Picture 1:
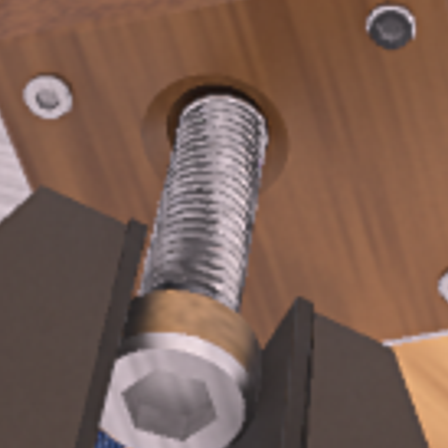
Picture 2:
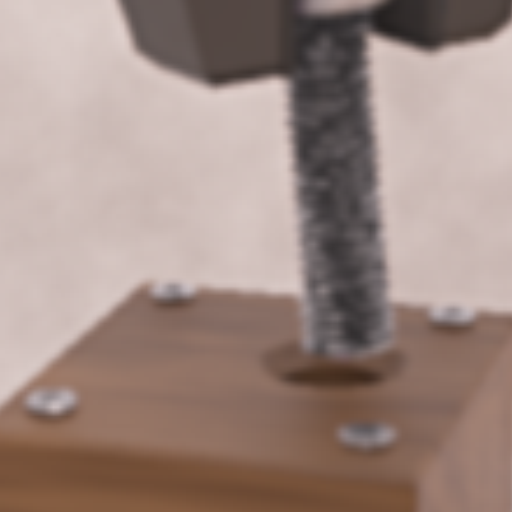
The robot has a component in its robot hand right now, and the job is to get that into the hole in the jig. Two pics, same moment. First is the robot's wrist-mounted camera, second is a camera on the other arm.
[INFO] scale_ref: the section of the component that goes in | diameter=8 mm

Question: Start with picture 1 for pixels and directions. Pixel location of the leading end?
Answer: [223, 131]

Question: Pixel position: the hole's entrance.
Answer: [215, 141]

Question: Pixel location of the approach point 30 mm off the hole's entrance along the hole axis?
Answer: [162, 335]

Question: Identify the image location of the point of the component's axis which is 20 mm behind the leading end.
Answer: [195, 274]

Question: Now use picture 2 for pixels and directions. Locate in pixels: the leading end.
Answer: [349, 346]

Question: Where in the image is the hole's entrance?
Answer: [333, 362]

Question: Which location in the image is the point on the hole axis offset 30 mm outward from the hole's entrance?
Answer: [336, 18]

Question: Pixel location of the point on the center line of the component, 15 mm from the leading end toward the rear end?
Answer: [335, 175]

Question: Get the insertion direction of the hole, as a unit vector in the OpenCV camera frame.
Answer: [0.03, 0.93, 0.38]

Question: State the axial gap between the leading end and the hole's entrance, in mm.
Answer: 2.2

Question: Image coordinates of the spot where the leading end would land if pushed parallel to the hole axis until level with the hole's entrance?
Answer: [349, 370]

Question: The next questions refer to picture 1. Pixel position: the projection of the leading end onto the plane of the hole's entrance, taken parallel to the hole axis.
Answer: [226, 119]

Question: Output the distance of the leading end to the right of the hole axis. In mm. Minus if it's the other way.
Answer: +0.4

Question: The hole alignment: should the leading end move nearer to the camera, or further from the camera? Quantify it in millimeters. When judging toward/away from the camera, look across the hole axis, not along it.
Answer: 2.4 mm further

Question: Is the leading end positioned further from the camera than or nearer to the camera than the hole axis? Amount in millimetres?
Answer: 2.4 mm nearer

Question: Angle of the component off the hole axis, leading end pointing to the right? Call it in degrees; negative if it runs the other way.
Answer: -2

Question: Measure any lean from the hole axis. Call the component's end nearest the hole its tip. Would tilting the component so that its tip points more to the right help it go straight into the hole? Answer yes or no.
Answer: yes

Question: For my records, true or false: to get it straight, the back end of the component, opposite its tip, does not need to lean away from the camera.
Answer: True

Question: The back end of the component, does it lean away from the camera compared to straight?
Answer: Yes
